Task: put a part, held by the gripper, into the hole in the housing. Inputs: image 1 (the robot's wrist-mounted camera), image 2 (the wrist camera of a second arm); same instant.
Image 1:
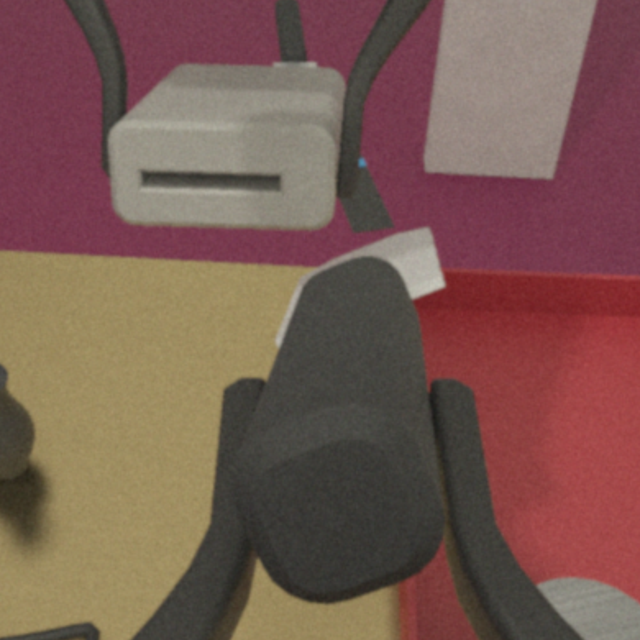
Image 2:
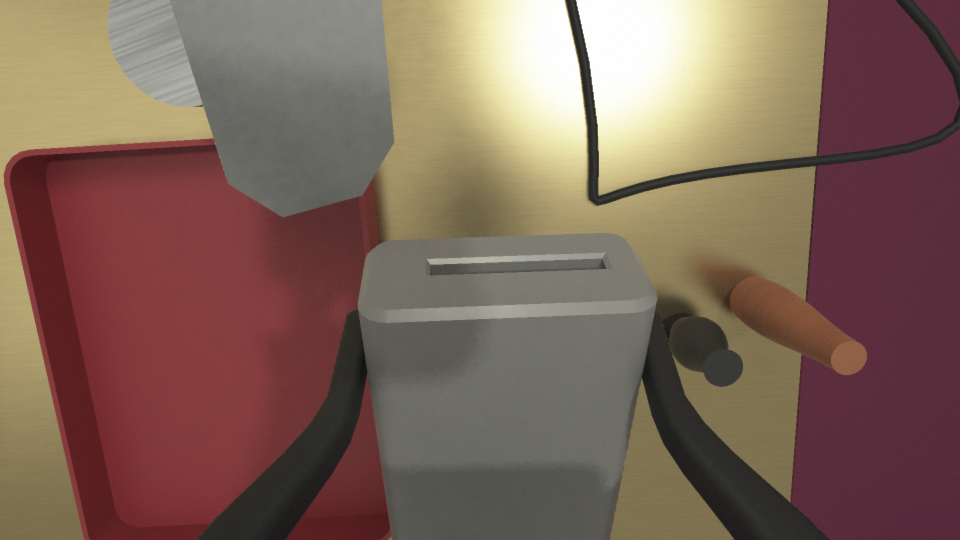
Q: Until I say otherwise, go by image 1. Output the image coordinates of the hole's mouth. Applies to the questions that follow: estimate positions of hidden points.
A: x=210, y=182
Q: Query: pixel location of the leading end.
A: x=366, y=248
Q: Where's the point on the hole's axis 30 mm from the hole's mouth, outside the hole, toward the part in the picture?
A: x=180, y=237
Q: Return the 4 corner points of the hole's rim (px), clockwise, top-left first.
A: x=140, y=172, x=280, y=176, x=280, y=192, x=141, y=188
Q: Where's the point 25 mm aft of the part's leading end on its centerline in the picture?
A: x=363, y=276
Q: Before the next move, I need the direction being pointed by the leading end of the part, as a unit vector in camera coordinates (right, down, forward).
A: [0.04, -0.24, 0.97]
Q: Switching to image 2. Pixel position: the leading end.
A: x=322, y=204
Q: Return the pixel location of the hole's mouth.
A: x=518, y=263
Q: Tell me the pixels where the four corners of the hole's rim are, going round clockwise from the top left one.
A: x=430, y=261, x=602, y=255, x=607, y=266, x=430, y=272
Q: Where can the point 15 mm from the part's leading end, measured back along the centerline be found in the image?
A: x=304, y=115
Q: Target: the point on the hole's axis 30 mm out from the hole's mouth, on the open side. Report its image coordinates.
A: x=526, y=49
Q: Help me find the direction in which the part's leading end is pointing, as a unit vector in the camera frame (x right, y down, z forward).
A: [-0.02, 0.72, 0.69]
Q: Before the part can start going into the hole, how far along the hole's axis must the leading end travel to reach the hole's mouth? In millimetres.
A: 5 mm
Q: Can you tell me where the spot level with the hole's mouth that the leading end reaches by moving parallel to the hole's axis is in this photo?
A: x=327, y=235
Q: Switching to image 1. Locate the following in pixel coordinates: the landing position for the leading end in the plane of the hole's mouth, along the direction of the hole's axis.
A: x=366, y=238
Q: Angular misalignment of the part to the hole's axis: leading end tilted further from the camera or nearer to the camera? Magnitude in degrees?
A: 9.0° further
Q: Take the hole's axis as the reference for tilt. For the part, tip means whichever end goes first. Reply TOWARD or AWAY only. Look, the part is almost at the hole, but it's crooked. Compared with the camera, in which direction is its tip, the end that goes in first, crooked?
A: AWAY
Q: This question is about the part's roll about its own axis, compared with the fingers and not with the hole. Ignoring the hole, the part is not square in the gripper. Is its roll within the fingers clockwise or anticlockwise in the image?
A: Anticlockwise
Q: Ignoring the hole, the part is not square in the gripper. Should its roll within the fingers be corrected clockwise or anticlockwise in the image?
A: Clockwise
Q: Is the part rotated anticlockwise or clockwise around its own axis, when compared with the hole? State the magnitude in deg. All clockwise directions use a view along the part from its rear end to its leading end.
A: 23.7° anticlockwise
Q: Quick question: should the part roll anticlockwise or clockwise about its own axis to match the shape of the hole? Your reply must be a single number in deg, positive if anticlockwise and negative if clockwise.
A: -23.7
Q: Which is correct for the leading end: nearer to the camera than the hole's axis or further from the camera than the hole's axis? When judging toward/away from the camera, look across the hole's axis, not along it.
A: Further
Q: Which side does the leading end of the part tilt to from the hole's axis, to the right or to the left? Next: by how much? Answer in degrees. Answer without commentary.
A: 3.1° right
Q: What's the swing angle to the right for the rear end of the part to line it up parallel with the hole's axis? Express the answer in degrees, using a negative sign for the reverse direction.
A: 3.1
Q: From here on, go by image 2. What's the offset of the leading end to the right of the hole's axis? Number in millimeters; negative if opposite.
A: -28
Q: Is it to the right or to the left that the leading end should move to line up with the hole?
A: Right
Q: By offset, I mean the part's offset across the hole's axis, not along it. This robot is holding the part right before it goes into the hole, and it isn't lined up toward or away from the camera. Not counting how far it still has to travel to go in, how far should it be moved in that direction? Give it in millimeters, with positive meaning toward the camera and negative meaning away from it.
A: +11 mm
